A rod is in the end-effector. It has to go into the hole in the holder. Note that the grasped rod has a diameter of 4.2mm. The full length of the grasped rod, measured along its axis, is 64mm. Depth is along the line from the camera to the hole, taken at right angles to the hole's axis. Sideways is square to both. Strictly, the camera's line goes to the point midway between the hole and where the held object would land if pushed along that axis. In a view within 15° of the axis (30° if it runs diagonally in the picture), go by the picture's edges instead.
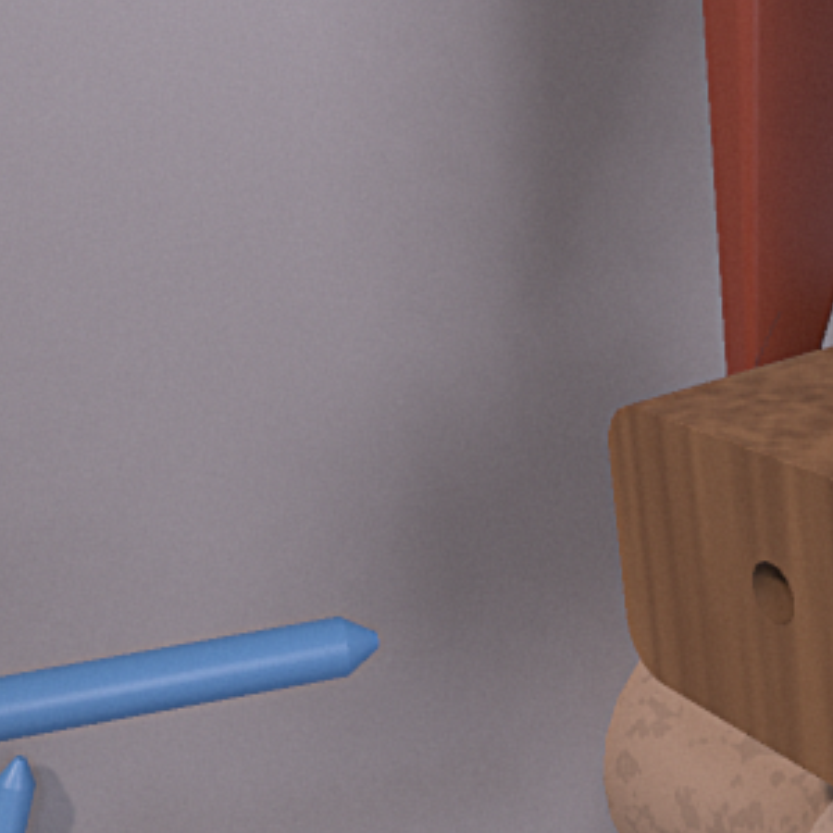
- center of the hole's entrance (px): (773, 593)

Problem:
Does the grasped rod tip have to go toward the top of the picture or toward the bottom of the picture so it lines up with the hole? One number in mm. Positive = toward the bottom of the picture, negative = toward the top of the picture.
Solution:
6

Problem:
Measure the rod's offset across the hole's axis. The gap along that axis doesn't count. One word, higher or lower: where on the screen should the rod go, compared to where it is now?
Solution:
lower
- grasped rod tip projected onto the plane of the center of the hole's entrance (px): (695, 531)
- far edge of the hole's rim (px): (756, 598)
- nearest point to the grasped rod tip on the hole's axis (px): (440, 717)

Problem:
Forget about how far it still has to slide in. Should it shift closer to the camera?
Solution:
Yes

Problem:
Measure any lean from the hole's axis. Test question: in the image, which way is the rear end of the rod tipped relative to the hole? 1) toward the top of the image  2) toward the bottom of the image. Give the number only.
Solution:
1
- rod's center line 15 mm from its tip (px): (168, 678)
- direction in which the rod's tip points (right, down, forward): [0.96, -0.09, 0.26]
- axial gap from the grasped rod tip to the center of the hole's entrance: 29 mm

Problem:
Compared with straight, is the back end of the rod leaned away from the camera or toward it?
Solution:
Away from the camera
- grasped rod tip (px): (376, 640)
